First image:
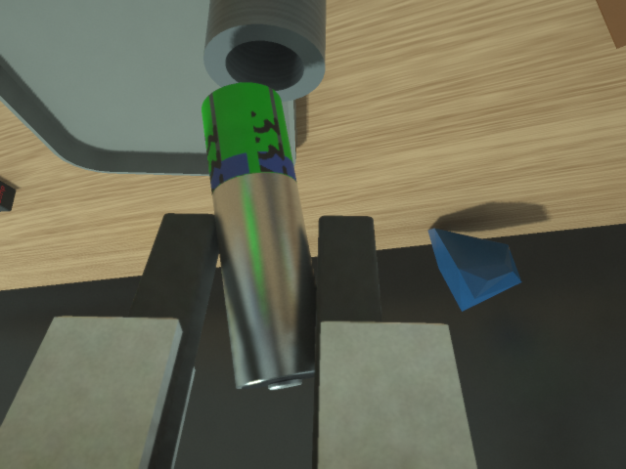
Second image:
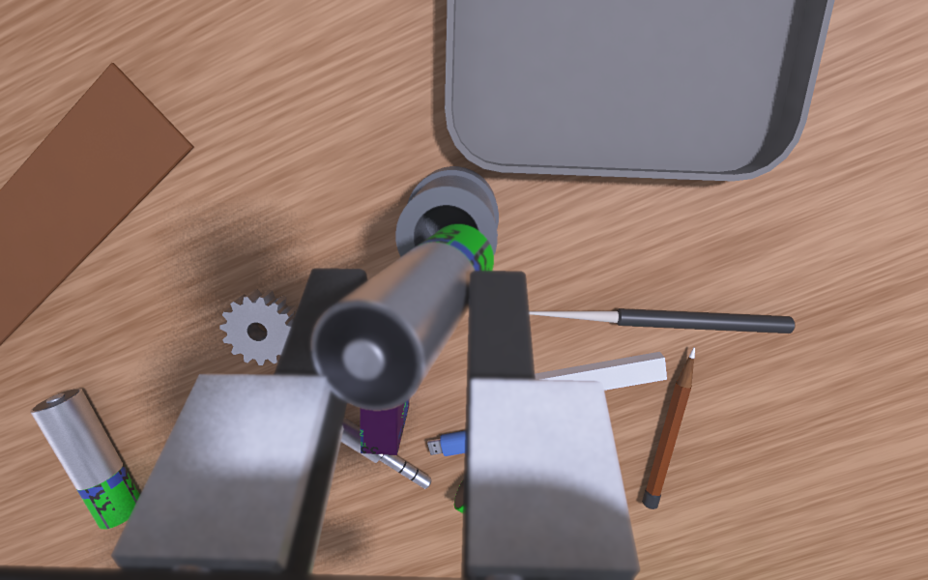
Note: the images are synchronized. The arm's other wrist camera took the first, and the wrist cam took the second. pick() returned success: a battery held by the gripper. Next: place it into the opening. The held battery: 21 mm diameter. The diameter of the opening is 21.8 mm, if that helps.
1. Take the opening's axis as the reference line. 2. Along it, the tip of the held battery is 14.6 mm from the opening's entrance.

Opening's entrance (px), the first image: (264, 67)
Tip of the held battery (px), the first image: (241, 106)
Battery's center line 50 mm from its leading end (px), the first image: (270, 291)
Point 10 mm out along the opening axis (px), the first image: (262, 98)
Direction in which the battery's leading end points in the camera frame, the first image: [-0.18, -0.93, 0.33]
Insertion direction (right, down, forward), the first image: [0.02, -0.95, 0.32]
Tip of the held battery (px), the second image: (460, 258)
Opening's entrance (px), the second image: (446, 238)
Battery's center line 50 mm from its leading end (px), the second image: (404, 317)
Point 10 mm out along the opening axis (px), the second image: (444, 245)
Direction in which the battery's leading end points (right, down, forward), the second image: [0.23, -0.30, 0.93]
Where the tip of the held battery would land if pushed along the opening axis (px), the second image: (461, 247)
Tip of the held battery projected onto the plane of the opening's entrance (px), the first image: (245, 60)

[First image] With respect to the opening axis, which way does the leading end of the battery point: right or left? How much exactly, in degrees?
Left, 11 degrees

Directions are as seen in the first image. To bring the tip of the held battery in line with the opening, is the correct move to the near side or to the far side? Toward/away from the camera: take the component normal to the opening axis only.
Far side

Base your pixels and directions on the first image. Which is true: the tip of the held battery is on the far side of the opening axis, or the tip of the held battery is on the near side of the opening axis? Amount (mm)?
Near side, 2.1 mm

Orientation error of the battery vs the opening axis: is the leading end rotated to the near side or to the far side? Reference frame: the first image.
Far side

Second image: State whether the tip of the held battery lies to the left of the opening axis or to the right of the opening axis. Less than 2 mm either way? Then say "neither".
Right

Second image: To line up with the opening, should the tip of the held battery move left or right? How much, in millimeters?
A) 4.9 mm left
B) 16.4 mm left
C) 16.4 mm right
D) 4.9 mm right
A
